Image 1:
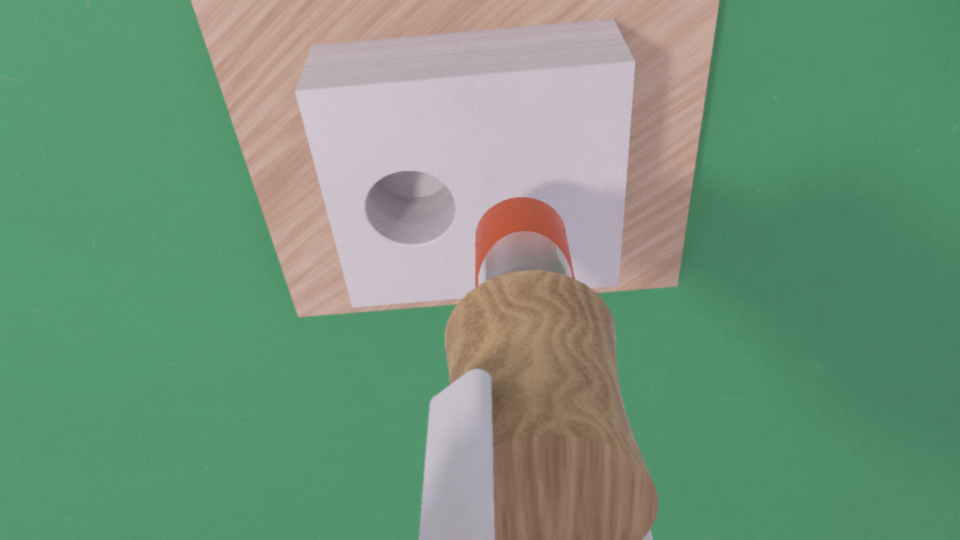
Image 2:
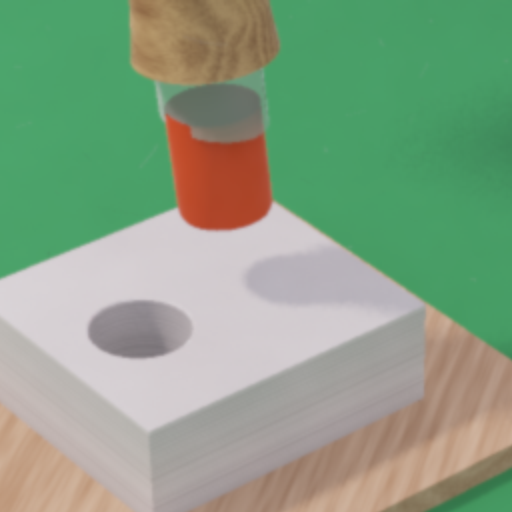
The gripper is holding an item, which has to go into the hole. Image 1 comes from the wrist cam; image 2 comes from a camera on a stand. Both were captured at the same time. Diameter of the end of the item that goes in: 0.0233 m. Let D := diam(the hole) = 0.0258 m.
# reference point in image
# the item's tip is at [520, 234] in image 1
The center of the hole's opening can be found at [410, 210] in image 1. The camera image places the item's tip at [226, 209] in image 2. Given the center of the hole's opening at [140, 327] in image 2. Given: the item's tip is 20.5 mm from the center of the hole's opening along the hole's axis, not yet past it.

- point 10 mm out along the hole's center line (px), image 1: [409, 231]
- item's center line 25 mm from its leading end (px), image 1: [525, 291]
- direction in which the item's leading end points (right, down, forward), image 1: [0.00, -0.57, 0.82]
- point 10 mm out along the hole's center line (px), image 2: [138, 293]
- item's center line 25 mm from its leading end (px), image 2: [214, 117]
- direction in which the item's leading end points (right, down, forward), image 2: [0.05, 0.80, 0.60]
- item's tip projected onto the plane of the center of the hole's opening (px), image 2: [228, 279]
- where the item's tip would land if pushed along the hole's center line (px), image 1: [514, 190]
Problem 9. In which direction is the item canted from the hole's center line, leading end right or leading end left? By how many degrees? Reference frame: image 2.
5° right
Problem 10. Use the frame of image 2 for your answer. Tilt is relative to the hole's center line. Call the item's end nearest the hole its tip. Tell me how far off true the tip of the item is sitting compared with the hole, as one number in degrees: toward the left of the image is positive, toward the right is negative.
-5°
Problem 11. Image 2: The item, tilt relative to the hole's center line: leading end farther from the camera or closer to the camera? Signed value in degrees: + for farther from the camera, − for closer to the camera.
-4
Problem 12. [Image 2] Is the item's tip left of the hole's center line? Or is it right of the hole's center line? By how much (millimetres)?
22 mm right
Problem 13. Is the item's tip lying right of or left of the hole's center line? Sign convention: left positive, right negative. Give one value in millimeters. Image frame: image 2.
-22
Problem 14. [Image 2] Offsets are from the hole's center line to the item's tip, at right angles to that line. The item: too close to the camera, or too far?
Too far
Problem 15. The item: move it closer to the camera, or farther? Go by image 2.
Closer
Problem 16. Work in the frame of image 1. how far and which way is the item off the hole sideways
29 mm right
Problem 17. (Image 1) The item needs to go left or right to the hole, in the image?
Left
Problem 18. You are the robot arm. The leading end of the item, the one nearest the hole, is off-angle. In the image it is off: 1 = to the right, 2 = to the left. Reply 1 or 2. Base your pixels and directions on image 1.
1
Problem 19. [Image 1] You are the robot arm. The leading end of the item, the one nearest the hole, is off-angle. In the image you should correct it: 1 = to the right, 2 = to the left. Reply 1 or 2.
2
